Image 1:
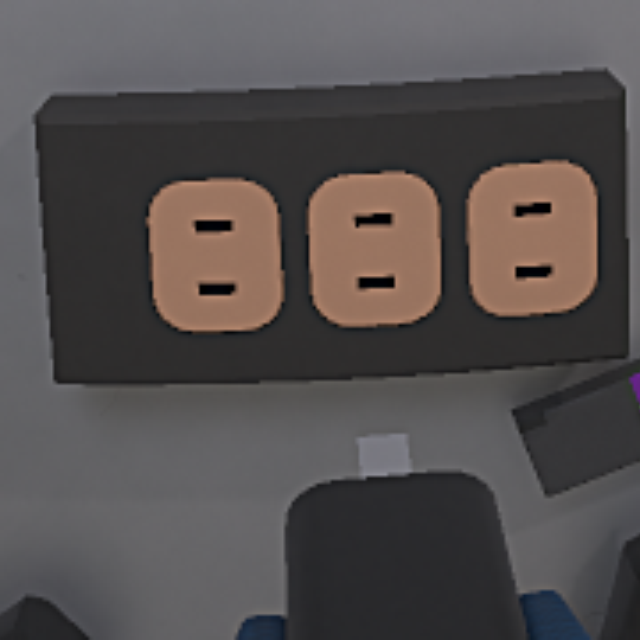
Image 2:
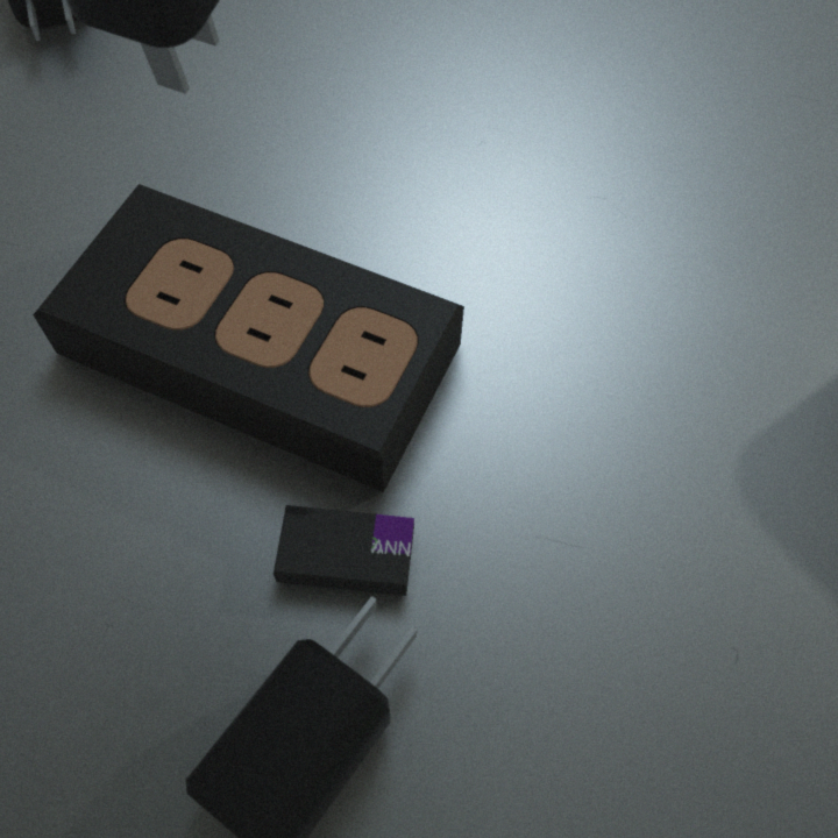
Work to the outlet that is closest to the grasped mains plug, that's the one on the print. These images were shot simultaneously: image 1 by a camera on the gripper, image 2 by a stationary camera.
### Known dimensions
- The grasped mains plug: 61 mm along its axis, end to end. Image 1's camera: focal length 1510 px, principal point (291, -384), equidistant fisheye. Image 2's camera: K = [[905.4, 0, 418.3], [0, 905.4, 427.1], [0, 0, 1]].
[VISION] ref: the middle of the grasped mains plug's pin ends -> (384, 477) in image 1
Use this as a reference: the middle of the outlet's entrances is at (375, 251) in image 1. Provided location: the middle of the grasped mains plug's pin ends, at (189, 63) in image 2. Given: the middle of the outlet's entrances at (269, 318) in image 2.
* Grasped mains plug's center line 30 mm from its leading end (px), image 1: (400, 612)
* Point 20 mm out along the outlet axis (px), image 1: (379, 284)
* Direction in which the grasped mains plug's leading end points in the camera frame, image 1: [-0.01, -0.02, 1.00]
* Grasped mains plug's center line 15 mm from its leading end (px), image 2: (167, 3)
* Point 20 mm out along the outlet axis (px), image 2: (260, 274)
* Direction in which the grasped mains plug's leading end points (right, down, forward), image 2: [0.03, 0.36, 0.93]
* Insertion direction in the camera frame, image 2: [-0.01, 0.48, 0.88]
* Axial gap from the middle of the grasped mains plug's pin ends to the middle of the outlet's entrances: 90.2 mm
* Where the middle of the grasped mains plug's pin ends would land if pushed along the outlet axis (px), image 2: (255, 325)
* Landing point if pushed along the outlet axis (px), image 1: (363, 272)
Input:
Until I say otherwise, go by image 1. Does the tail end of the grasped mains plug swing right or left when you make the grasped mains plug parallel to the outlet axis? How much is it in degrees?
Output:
0°
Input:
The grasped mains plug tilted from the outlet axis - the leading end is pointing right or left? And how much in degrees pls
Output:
0°
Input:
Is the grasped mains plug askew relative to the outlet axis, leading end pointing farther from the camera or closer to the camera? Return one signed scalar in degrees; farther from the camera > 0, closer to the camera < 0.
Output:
-8
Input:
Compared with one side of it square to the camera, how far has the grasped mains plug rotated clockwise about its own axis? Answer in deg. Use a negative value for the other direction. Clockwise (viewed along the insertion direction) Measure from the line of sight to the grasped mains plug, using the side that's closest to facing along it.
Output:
2
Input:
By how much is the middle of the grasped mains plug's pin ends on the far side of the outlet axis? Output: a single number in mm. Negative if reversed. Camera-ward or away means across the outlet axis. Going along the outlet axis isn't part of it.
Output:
4.0
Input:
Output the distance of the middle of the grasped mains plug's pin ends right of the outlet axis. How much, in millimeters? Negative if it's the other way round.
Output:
-2.7
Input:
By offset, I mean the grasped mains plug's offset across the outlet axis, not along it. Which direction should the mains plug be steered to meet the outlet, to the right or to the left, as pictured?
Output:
It should be steered to the right.
